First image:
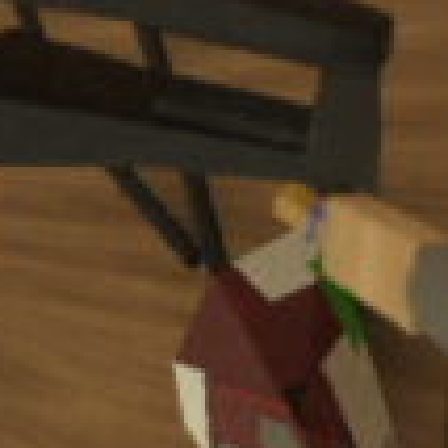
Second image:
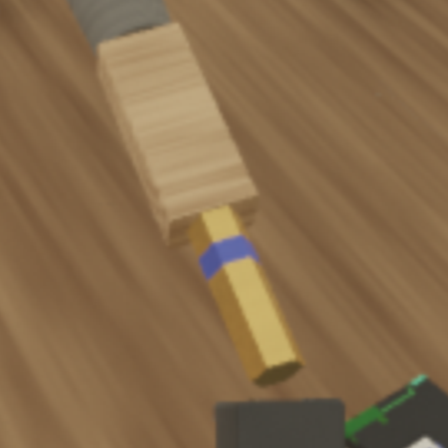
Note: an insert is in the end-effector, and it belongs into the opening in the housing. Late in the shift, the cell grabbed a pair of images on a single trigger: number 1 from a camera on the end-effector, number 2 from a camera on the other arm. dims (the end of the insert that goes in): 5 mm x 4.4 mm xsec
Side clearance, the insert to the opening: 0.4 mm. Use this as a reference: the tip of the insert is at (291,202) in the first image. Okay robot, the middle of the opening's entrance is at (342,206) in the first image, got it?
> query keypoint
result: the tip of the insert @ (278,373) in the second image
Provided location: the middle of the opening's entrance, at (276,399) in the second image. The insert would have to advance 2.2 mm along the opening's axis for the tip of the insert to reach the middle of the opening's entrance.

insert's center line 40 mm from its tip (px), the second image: (129,29)
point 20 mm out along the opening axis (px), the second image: (269,178)

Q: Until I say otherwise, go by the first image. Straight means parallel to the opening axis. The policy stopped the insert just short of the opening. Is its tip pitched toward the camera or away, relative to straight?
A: Its tip is pitched away from the camera.

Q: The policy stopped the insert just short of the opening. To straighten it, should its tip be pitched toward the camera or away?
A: Its tip should be pitched toward the camera.
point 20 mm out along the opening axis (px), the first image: (335,297)

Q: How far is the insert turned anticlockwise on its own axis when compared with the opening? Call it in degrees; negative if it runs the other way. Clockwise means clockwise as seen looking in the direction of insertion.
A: -4.6

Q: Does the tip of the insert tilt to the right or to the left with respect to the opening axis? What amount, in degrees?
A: left, 23.5°
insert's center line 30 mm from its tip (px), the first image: (403,268)

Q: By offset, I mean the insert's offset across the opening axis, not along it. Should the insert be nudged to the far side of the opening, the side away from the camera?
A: Yes

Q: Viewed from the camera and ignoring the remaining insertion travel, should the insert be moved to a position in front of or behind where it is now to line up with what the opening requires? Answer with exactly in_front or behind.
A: behind
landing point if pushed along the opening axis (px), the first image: (293,194)

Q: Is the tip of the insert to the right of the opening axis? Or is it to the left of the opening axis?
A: left

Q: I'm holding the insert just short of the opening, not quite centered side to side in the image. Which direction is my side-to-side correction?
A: Rightward.
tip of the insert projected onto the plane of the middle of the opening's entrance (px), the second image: (278,400)

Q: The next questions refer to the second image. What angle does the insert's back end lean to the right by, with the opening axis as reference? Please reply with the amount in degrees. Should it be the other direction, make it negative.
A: -19.8

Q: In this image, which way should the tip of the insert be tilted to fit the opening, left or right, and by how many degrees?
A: Left, 19.8 degrees

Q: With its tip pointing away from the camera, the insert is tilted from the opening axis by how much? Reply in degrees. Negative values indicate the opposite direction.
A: -21.0
